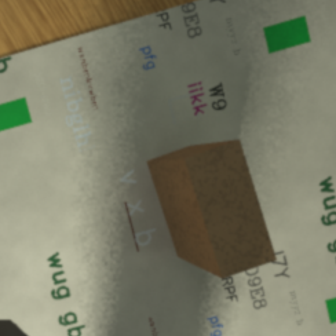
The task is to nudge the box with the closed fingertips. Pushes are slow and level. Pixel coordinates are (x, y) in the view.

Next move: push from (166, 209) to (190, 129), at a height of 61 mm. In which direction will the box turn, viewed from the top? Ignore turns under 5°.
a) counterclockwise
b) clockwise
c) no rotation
b

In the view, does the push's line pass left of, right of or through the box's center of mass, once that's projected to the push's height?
Left of it

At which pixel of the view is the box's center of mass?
(204, 205)

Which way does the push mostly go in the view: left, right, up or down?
up
